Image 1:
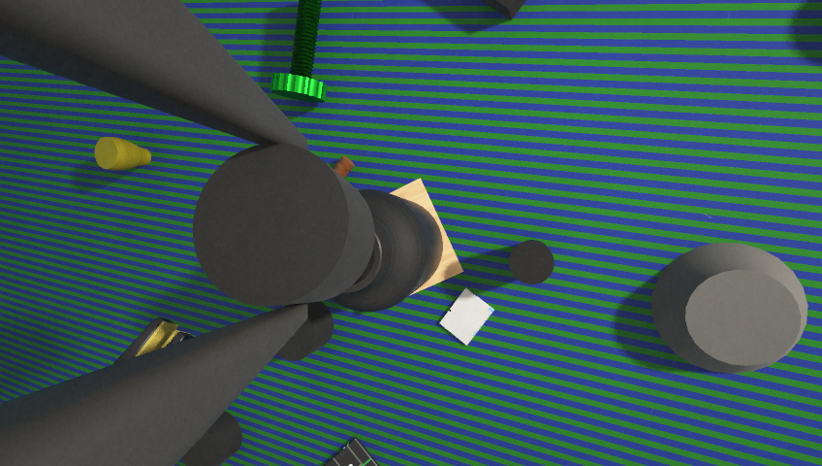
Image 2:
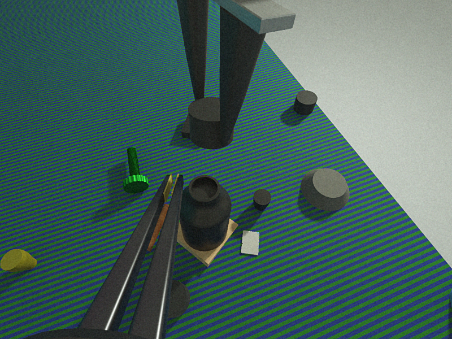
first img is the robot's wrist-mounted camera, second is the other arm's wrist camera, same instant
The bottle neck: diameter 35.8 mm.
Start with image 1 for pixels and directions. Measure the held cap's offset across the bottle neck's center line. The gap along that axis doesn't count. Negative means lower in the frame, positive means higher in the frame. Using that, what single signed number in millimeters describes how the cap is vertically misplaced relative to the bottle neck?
+8 mm
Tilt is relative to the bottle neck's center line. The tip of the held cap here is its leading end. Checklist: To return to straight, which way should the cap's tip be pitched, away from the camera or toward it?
The tip should be pitched 3° toward the camera.
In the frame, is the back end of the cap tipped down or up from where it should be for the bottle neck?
up
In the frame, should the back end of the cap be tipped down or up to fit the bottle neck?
down
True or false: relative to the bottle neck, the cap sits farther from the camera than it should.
False
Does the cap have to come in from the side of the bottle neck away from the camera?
No
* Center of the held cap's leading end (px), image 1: (311, 236)
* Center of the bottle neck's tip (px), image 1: (343, 254)
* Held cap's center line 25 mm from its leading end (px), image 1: (274, 224)
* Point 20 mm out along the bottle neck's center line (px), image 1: (327, 257)
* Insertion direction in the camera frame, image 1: [0.19, 0.00, 0.98]
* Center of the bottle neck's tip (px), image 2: (204, 187)
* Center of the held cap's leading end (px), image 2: (211, 135)
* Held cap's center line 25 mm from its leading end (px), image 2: (212, 111)
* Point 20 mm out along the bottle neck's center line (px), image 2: (204, 177)
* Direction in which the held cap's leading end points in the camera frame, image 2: [-0.04, 0.72, 0.69]
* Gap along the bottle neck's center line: 66 mm
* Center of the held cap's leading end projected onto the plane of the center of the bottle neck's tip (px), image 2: (210, 177)
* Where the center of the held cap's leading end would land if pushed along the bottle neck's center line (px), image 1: (370, 233)
